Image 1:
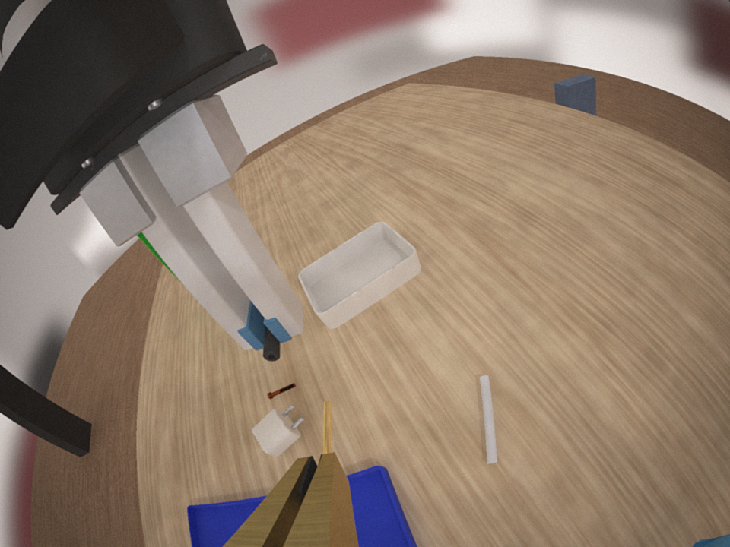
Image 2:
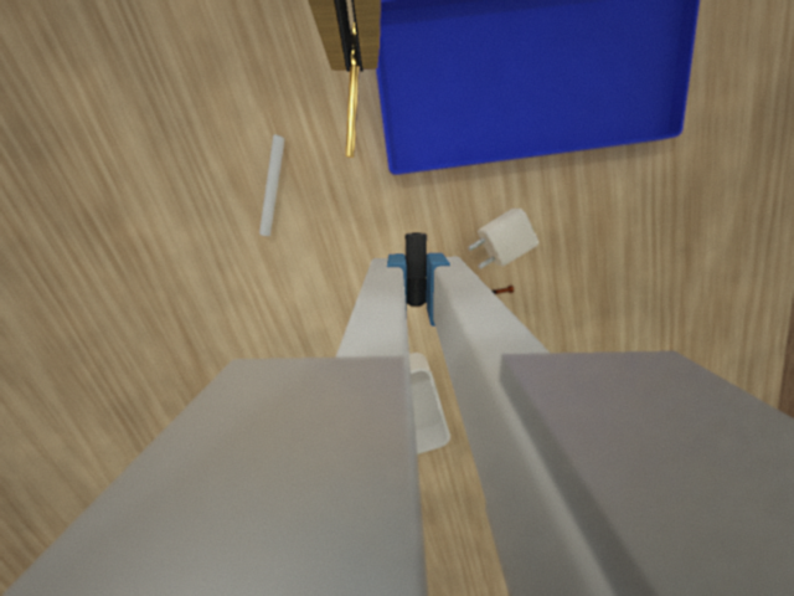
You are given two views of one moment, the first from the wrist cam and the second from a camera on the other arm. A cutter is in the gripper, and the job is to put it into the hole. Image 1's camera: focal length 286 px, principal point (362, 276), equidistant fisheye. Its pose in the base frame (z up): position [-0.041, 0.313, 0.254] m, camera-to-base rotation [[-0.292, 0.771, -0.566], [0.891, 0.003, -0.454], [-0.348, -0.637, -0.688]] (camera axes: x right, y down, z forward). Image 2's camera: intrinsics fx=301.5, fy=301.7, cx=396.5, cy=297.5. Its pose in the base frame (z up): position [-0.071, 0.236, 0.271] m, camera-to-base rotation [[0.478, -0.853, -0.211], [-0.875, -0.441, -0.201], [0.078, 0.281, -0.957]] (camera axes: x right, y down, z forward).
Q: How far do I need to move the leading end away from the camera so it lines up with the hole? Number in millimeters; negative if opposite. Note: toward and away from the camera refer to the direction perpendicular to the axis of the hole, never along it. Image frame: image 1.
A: 4.5
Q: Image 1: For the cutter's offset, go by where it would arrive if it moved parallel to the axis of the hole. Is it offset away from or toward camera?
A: Toward
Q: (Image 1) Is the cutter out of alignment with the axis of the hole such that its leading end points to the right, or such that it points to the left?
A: right
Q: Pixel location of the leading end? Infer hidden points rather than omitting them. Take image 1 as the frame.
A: (327, 402)
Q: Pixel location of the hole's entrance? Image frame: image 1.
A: (271, 356)
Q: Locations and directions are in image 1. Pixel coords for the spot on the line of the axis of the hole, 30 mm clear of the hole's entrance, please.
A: (270, 415)
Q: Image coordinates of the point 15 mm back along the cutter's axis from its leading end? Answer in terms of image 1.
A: (326, 436)
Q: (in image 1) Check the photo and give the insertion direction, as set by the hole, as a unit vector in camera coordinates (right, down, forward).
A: [-0.17, -0.62, 0.76]
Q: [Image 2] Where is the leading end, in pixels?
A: (349, 157)
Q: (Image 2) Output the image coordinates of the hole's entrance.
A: (415, 233)
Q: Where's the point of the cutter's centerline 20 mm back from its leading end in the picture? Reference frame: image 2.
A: (353, 91)
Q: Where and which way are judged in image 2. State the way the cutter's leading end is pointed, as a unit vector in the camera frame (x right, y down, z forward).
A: [-0.11, 0.93, 0.35]
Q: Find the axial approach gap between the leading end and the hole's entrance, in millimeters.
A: 26.6
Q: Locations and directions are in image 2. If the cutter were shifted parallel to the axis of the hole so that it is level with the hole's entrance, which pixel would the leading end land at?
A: (354, 232)
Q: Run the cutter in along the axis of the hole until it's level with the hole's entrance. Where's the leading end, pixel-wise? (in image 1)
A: (321, 351)
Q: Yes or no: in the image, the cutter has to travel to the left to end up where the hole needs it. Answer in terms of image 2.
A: No
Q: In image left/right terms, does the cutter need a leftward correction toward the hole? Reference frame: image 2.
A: No
